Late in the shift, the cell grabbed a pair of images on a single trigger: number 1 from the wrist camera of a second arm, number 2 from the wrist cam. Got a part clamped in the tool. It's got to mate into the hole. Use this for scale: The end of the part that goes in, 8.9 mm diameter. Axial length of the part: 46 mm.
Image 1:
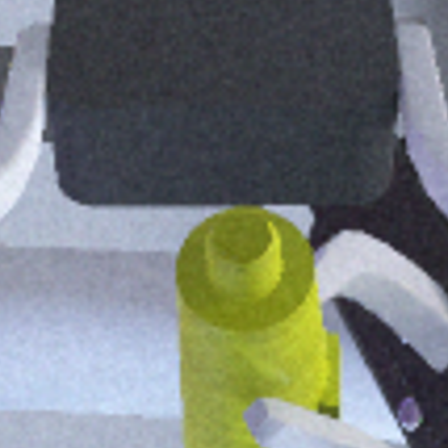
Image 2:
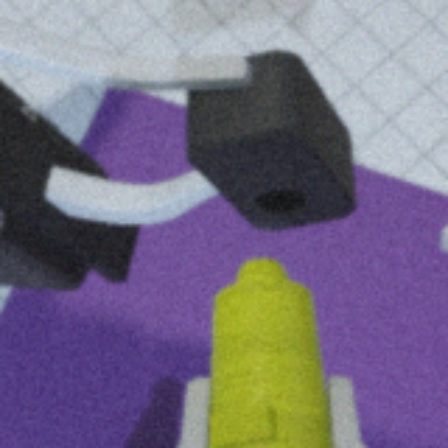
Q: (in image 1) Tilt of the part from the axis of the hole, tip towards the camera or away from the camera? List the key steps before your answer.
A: Tip at x=242, y=237
30 mm back along its center line: x=254, y=373
If it were straight, that would be at x=241, y=385
The difference has a component of 10.8 px away from the camera
At about 7.27 px/mm, that's 10.8 / 7.27 = 1.5 mm
Its rear end leans asin(1.5 / 30) = 3° that way, so its tip points towards the camera
Answer: Towards

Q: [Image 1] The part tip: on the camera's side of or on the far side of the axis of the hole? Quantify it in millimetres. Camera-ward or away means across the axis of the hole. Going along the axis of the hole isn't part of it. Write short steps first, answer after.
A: Image 1: tip at x=242, y=237, hole at x=168, y=139
Image 2: tip at x=261, y=267, hole at x=280, y=202
Let g be the gap along the axis, d the offset away from image 1's camera, and s the offset to the right in image 1
s ≈ 8.2 mm
In image 1 it looks 11.3 mm out along the axis: 0.64 g - 0.77 d + 0.03 s = 11.3
In image 2 it looks -3.7 mm across the axis (right is positive): 0.94 d - 0.33 s = -3.7
Solving: g = 16.0 mm, d = -1.1 mm
Answer: Camera's side, 1.1 mm

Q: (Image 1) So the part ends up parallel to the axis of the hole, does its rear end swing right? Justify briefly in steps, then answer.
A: Tip at x=242, y=237
30 mm back along its center line: x=254, y=373
If it were straight, that would be at x=241, y=385
The difference has a component of 13.6 px right
At about 7.82 px/mm, that's 13.6 / 7.82 = 1.7 mm
Its rear end leans asin(1.7 / 30) = 3° that way, so its tip points left
Answer: No

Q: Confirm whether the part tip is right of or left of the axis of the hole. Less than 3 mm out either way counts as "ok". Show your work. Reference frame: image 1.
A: Tip at x=242, y=237, hole at x=168, y=139
Gap along the axis ≈ 15.9 mm
Pushed straight in, it lands at x=242, y=146
Its miss has a component of 74.0 px right
Scale that way ≈ 9.07 px/mm
Offset = 74.0 / 9.07 = 8.2 mm
Answer: Right
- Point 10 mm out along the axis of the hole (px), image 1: x=170, y=197
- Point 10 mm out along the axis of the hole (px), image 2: x=282, y=252
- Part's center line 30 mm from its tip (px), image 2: x=271, y=440
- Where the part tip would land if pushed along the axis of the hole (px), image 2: x=259, y=184

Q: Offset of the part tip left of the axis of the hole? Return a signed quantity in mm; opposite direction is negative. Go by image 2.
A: 3.8

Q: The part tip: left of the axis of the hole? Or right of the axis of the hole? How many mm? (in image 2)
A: Left, 3.8 mm
